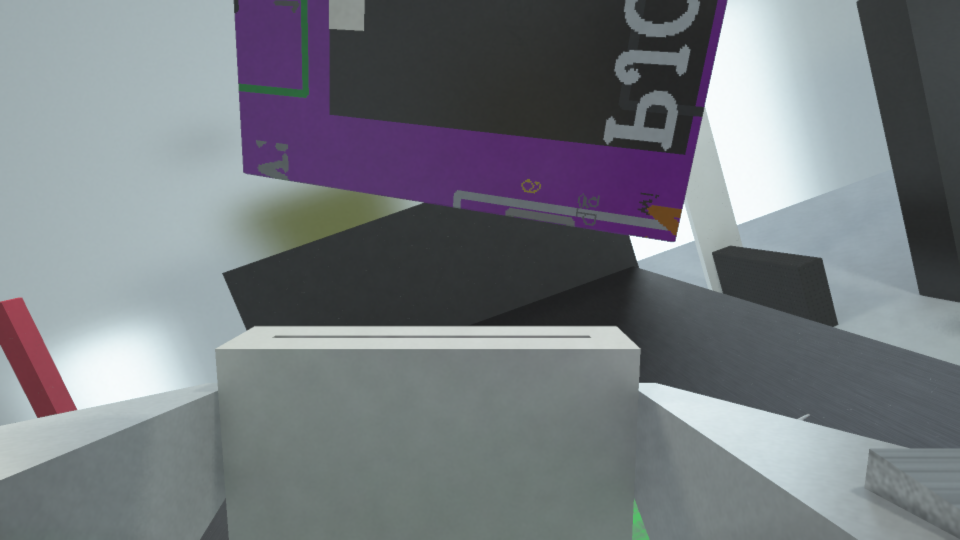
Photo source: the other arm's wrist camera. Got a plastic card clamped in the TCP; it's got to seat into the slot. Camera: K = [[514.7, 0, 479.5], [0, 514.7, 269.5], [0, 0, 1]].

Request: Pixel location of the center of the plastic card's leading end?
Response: [432, 203]
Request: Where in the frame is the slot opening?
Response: [431, 336]
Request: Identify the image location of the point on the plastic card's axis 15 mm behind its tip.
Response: [440, 66]
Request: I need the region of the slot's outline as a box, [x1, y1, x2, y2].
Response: [275, 335, 587, 338]
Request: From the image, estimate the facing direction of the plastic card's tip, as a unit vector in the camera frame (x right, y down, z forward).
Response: [-0.09, 0.95, 0.31]
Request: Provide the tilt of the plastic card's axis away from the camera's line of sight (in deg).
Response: 79°
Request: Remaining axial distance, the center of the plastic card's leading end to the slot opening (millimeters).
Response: 23.0 mm
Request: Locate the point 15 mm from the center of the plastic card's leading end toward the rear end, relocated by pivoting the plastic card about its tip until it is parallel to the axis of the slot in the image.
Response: [431, 69]
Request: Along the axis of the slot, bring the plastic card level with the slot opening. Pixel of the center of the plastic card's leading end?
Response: [435, 392]
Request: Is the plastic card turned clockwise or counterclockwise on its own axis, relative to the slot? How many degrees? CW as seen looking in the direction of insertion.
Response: clockwise, 19°
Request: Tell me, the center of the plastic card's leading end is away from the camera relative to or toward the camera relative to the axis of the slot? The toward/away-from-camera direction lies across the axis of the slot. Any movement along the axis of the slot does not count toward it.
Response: toward
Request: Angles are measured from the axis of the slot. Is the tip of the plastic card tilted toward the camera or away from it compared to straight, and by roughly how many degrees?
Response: Away from the camera, 11°
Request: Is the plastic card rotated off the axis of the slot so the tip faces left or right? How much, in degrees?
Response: left, 4°
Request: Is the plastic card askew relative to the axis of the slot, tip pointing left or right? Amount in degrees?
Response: left, 4°
